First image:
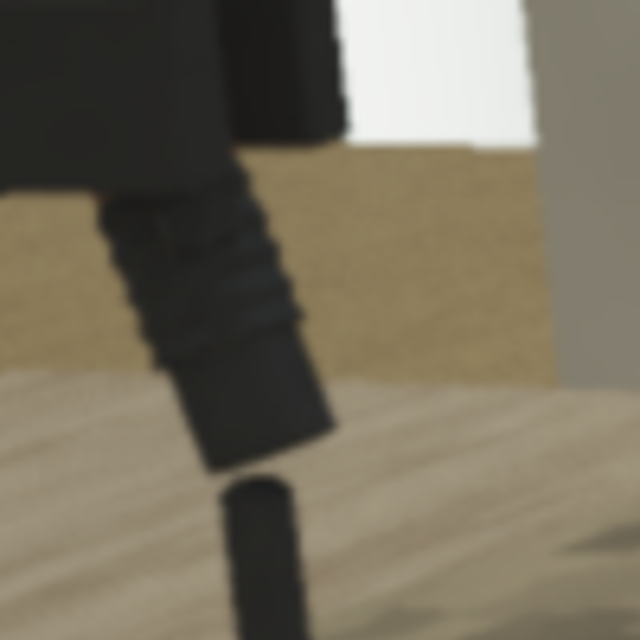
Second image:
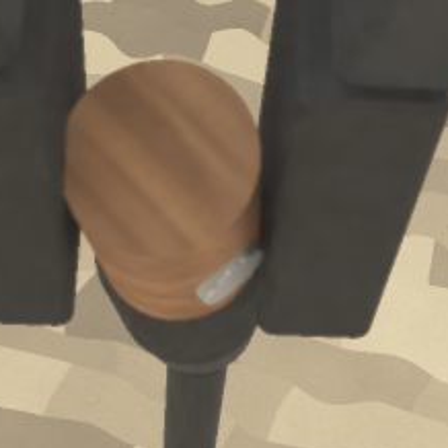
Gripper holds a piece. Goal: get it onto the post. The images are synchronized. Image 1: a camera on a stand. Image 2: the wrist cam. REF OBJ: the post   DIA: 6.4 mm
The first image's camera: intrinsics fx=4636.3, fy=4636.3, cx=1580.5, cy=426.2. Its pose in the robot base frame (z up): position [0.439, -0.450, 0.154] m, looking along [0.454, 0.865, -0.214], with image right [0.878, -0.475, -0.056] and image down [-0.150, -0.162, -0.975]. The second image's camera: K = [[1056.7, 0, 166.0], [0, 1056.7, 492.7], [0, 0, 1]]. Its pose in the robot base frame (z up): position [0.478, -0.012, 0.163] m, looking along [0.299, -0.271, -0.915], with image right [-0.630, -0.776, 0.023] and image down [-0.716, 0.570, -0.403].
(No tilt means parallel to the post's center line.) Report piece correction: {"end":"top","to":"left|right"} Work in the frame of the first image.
{"end":"top","to":"right"}
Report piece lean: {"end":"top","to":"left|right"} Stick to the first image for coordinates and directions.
{"end":"top","to":"left"}
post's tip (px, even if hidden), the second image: [199, 344]
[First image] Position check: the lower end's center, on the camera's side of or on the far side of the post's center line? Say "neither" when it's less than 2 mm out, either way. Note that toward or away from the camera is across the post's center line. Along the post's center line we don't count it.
neither
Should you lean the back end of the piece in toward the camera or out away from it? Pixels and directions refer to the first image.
toward
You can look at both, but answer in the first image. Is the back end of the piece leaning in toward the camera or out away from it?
away
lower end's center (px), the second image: [198, 316]
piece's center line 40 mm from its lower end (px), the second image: [160, 164]
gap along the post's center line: 2.1 mm
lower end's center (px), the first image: [273, 453]
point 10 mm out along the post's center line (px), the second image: [204, 287]
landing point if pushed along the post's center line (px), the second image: [197, 328]
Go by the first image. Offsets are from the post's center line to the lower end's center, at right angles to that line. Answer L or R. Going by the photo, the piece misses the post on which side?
R
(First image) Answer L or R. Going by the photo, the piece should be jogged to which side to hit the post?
L
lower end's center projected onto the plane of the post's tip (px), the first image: [276, 477]
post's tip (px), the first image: [254, 478]
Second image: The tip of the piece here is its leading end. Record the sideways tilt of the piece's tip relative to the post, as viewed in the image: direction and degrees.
Right, 5°
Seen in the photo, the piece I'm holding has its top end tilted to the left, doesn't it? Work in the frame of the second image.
Yes
